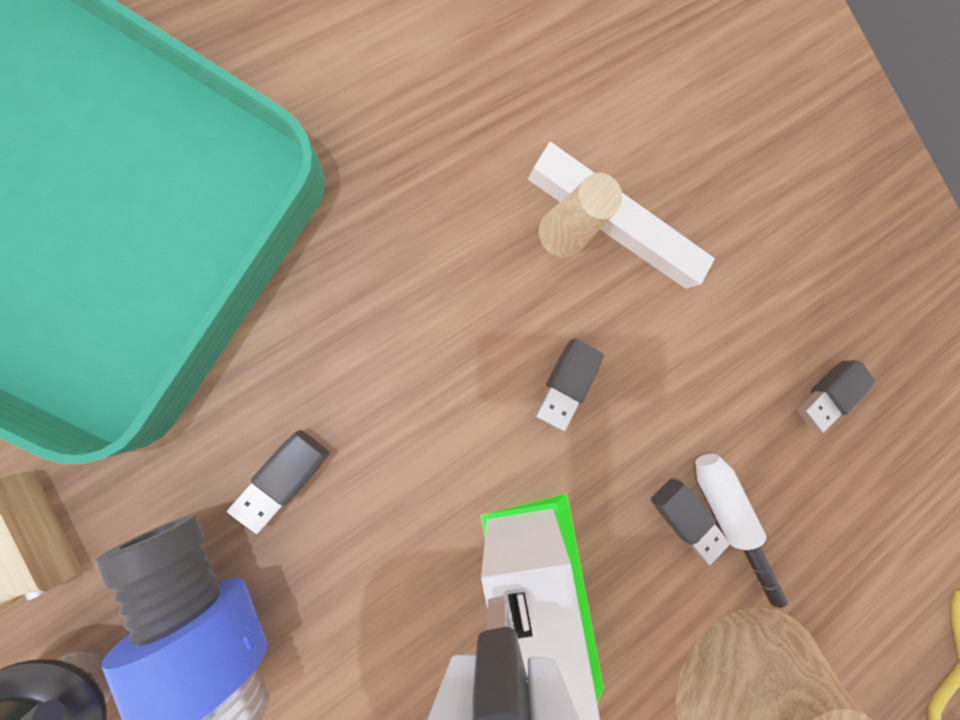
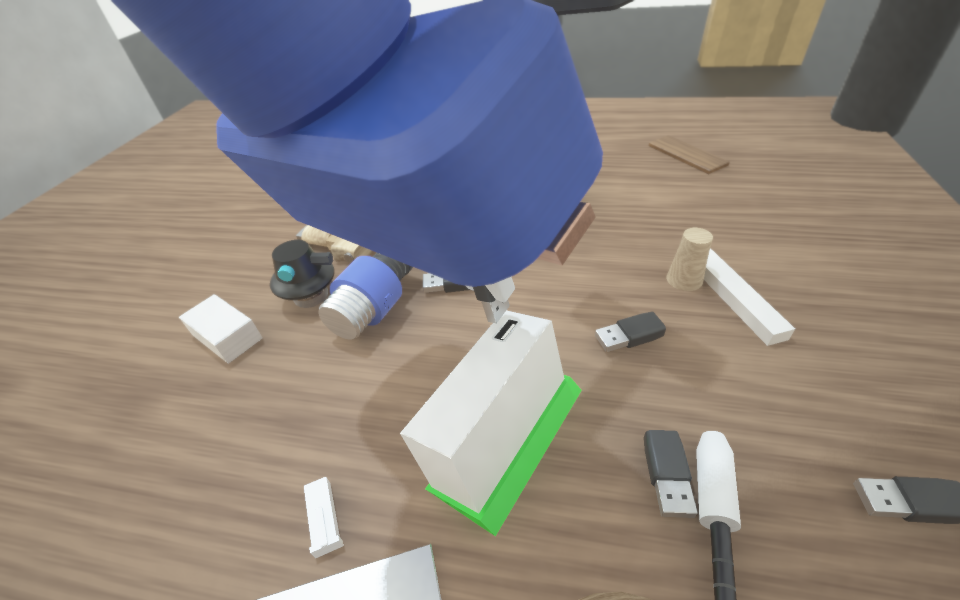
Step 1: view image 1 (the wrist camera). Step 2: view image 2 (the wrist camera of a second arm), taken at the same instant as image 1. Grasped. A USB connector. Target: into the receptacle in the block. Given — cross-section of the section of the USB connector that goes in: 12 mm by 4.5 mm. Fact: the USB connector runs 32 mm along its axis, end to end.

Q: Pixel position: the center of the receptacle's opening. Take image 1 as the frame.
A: (520, 615)
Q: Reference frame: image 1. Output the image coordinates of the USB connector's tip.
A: (501, 619)
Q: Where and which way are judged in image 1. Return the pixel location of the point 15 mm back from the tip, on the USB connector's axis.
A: (502, 668)
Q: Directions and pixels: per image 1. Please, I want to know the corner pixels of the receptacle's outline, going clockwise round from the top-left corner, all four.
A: (506, 593), (524, 591), (533, 636), (515, 639)
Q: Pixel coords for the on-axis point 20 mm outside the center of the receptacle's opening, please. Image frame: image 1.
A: (524, 680)
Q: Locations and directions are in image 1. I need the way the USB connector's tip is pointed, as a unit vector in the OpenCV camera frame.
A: [0.06, -0.01, 1.00]
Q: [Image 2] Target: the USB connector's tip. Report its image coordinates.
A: (499, 313)
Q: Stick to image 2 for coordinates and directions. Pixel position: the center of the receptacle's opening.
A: (506, 329)
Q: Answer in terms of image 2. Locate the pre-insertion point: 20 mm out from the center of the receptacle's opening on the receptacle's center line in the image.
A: (495, 292)
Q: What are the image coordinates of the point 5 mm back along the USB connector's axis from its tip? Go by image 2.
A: (496, 304)
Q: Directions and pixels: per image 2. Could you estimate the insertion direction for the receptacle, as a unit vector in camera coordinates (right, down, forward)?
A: [0.26, 0.78, 0.58]
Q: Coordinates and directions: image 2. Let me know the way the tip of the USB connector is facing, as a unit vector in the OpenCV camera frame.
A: [0.25, 0.77, 0.58]
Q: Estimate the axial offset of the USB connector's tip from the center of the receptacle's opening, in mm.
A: 5
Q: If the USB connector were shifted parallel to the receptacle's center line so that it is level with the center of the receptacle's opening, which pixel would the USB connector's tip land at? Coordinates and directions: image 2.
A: (501, 322)
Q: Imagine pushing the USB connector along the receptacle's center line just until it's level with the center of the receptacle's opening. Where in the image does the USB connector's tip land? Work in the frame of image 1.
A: (502, 605)
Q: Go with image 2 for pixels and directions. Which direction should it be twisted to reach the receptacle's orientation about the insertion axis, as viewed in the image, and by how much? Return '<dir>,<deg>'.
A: clockwise,3
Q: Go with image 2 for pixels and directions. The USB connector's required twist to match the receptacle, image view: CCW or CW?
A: CW
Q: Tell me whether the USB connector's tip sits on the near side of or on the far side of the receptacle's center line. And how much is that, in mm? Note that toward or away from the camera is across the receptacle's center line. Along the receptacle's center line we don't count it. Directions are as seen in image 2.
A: 5 mm to the far side
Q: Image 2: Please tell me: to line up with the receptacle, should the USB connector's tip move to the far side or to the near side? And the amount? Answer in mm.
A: 5 mm to the near side
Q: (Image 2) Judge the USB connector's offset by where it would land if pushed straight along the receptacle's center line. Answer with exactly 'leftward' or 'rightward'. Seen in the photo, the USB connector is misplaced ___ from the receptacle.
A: leftward
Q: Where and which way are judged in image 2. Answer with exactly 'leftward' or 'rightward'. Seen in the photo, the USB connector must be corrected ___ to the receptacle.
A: rightward
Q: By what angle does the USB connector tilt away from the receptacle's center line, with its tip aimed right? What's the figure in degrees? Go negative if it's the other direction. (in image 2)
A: 0
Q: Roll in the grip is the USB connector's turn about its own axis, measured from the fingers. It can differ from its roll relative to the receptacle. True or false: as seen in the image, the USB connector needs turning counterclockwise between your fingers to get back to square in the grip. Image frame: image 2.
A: False
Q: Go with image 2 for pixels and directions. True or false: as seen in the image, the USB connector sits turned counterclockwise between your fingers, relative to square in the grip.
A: True
